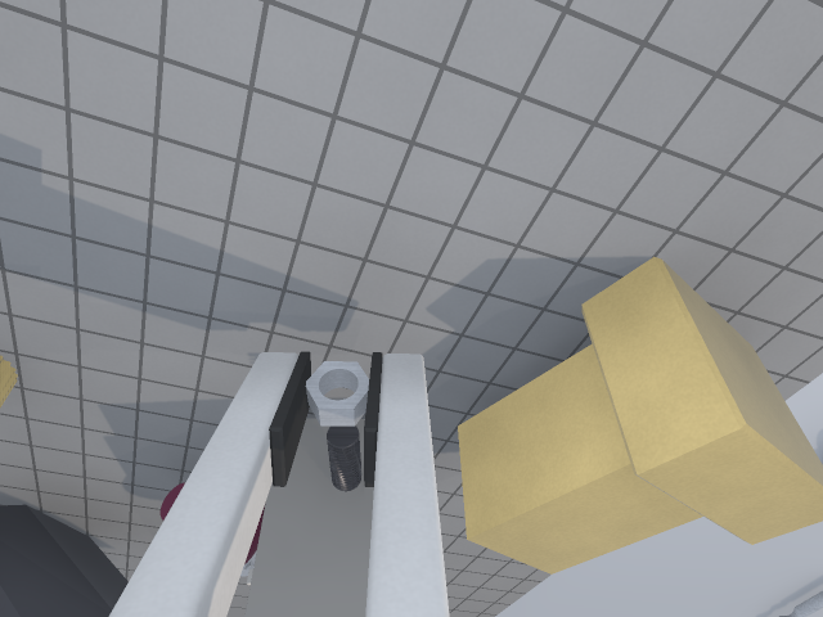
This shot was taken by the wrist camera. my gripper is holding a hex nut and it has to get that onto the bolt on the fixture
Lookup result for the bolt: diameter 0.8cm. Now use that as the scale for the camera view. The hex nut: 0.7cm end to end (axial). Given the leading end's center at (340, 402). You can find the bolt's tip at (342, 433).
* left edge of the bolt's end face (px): (326, 435)
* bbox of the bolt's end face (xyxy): [326, 420, 358, 447]
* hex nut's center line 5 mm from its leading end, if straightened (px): (338, 389)
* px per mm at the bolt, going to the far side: 3.5
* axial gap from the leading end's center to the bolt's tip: 11.9 mm
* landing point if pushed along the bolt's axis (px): (342, 432)
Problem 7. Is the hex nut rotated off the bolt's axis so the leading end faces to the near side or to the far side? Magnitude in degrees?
1° to the far side
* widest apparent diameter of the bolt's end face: 32 px
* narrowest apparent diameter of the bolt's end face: 27 px
